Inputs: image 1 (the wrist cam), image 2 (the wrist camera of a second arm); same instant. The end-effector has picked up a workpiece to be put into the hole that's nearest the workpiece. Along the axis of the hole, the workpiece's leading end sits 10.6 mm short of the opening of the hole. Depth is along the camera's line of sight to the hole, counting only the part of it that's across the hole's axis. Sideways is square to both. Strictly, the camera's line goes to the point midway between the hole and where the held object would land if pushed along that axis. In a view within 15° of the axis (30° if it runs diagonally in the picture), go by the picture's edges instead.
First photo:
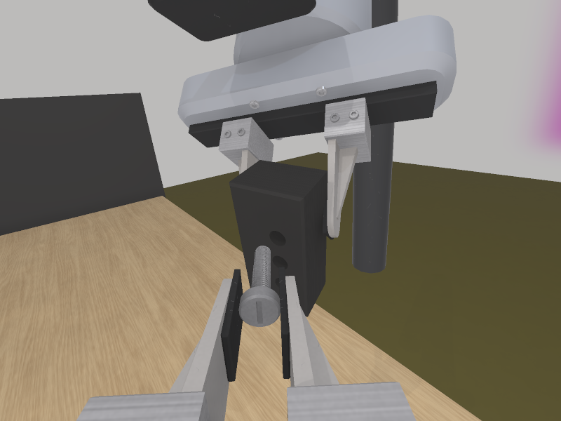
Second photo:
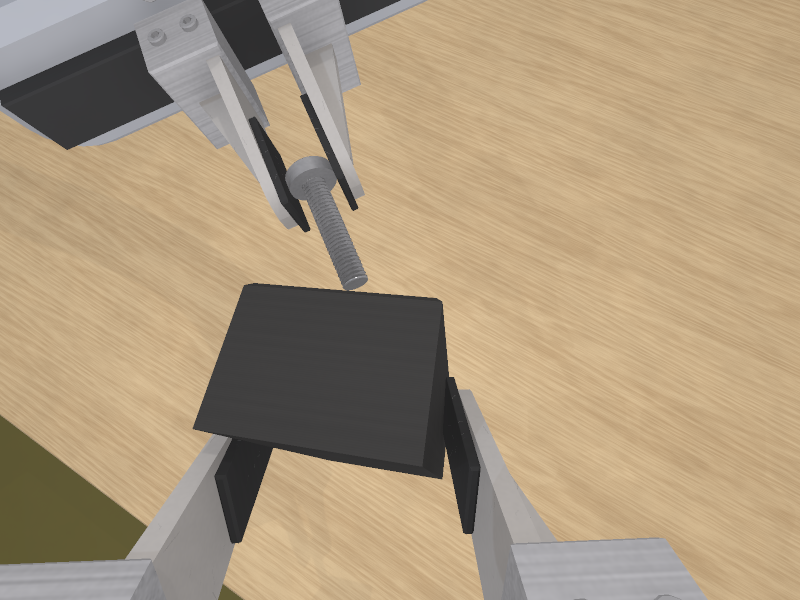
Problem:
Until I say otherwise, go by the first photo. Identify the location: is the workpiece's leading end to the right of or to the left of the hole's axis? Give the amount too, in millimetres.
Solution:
left, 1 mm

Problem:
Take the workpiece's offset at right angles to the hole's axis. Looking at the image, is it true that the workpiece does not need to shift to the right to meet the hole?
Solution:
No

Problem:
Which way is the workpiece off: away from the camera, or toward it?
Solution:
toward

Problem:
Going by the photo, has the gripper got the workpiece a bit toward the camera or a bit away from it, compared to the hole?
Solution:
A bit toward the camera, 1 mm.

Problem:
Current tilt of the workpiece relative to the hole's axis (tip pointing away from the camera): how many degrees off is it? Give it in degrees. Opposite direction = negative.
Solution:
27.6
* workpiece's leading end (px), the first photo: [262, 252]
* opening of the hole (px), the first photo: [277, 238]
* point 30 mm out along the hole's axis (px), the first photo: [232, 292]
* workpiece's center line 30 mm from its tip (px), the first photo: [259, 310]
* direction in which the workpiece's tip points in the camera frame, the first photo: [-0.03, -0.39, 0.92]
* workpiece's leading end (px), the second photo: [356, 284]
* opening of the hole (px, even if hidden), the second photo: [346, 332]
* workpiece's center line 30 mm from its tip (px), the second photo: [309, 174]
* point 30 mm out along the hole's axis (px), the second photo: [373, 215]
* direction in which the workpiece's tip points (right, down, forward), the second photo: [0.40, 0.87, -0.28]
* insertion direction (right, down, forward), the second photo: [-0.15, 0.90, -0.41]
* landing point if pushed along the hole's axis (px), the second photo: [345, 329]
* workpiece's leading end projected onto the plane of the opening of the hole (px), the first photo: [276, 235]

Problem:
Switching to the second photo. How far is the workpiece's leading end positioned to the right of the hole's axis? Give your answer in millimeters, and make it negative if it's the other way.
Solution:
0
